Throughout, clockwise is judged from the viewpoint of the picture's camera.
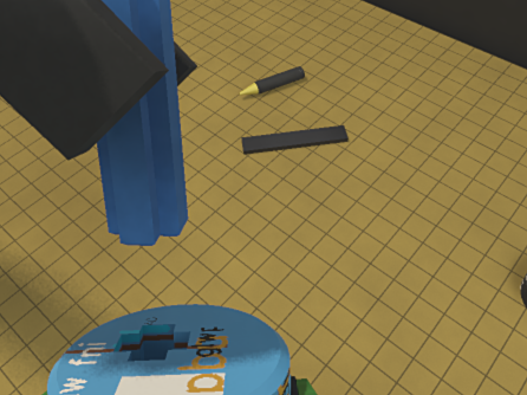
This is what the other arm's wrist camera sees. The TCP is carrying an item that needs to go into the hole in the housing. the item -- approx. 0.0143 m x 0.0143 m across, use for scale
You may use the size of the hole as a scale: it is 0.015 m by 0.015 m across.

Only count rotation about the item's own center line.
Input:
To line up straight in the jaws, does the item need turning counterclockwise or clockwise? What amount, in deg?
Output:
3.2° counterclockwise
